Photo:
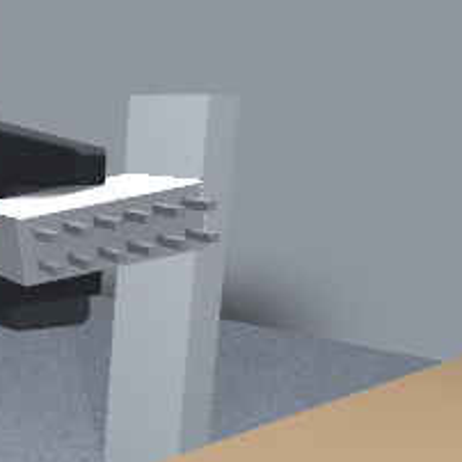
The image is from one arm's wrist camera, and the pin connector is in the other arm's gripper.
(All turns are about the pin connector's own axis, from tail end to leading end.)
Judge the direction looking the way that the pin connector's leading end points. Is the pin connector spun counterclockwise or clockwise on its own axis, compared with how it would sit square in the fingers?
Clockwise
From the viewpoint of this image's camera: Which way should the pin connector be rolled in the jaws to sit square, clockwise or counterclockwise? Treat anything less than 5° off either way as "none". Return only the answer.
Clockwise
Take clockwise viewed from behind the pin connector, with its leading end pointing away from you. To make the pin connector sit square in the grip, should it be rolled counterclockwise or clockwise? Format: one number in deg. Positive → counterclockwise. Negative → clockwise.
11
